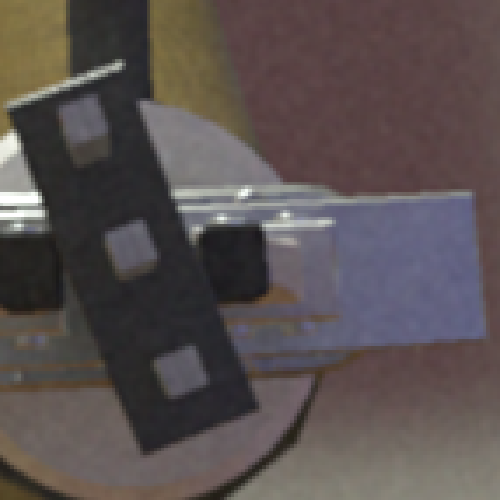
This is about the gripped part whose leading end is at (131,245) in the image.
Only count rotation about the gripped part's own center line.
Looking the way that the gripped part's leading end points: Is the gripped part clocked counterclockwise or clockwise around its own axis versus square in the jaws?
clockwise

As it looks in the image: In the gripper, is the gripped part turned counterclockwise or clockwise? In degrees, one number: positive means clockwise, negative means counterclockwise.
-18

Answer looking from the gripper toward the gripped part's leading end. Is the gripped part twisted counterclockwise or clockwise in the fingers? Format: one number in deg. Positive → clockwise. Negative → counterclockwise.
18

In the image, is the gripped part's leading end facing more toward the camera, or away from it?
toward

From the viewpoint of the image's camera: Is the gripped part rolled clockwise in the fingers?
no
